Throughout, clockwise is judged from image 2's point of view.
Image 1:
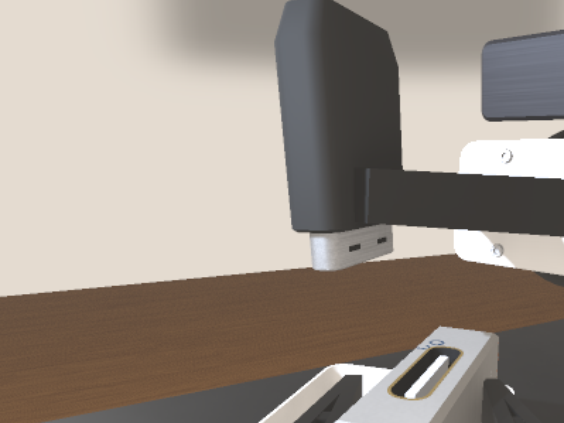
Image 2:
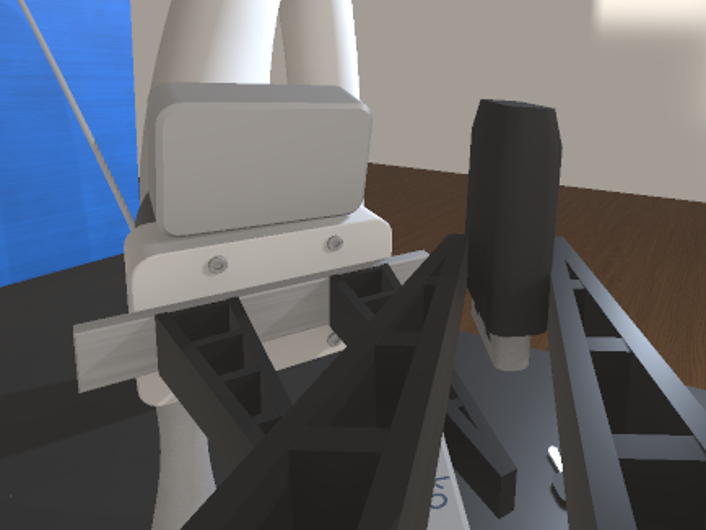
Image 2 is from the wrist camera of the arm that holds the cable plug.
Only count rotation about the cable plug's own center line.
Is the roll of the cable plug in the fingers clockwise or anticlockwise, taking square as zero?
anticlockwise
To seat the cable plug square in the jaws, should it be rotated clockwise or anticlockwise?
clockwise
